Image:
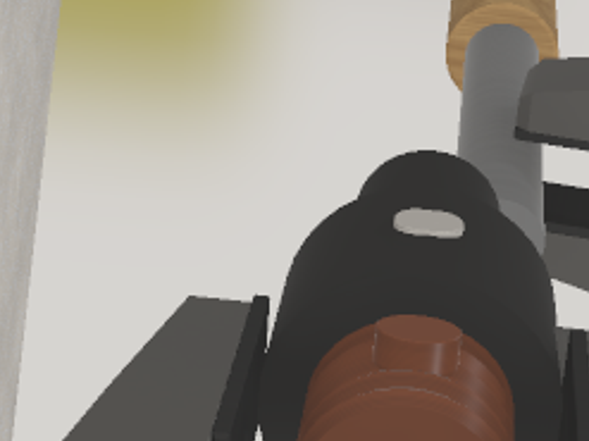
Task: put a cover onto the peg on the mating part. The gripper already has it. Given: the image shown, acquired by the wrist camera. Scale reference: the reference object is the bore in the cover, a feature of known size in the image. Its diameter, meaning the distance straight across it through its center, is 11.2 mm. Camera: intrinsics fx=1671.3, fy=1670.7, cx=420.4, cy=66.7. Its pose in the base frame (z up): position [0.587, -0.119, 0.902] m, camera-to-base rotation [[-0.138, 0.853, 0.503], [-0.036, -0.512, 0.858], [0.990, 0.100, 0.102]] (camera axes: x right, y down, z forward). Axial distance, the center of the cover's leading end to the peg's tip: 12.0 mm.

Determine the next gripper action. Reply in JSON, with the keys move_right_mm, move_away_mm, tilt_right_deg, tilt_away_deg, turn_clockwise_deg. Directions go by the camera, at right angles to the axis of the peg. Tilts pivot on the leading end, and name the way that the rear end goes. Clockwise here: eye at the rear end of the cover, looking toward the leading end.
{"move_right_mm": 7.7, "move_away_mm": 8.7, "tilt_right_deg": -1, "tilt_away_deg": 3, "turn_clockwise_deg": 0}
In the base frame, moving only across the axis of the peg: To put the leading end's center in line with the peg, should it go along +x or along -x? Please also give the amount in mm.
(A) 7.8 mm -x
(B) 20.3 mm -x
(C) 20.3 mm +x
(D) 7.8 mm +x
D
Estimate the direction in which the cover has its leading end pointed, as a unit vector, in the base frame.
[0.19, 0.98, 0.10]
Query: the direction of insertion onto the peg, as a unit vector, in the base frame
[0.14, 0.98, 0.11]
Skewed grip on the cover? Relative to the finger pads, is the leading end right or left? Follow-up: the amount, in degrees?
0 degrees
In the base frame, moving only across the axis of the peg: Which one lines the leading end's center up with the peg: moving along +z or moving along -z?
+z
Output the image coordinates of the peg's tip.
[497, 241]
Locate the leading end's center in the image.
[427, 216]
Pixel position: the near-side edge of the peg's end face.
[500, 199]
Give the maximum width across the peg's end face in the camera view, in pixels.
95 px
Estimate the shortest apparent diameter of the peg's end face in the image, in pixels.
83 px
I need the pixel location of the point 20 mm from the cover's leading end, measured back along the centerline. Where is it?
[419, 305]
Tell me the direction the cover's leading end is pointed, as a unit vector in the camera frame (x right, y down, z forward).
[0.04, -0.33, 0.94]
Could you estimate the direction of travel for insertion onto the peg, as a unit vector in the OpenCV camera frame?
[0.05, -0.37, 0.93]
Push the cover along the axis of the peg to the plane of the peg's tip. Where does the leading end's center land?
[433, 167]
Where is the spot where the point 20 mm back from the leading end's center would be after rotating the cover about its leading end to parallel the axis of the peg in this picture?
[416, 314]
